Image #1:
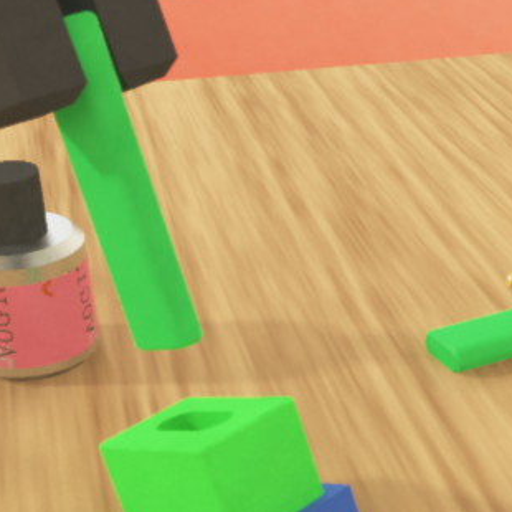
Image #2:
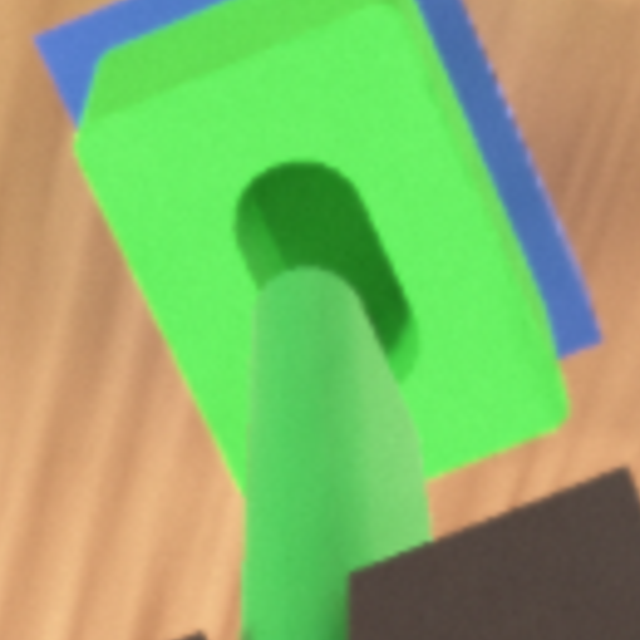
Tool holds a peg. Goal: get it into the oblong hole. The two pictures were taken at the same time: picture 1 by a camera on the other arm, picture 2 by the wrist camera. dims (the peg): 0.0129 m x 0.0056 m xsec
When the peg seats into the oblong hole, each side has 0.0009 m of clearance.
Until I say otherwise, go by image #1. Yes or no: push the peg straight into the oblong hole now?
Yes. It's lined up and straight, so guide it straight in.

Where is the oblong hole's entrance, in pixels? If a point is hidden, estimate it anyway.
[194, 421]

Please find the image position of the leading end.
[170, 345]

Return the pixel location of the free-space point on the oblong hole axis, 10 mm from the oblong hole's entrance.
[172, 359]

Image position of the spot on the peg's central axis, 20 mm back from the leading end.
[125, 213]

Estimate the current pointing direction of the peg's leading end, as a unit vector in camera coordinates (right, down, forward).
[0.27, 0.92, 0.30]

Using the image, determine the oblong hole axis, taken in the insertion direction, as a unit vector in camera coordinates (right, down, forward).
[0.27, 0.91, 0.30]

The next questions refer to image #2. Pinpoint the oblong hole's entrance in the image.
[327, 283]

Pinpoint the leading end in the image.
[336, 379]

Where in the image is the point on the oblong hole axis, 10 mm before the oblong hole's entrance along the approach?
[329, 350]

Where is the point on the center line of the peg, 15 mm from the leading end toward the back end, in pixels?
[342, 505]

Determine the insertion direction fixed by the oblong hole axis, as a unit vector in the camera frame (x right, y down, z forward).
[-0.01, -0.37, 0.93]

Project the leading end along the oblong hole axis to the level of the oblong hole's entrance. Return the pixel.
[333, 295]

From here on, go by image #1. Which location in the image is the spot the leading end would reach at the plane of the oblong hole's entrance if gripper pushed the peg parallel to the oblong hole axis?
[197, 420]
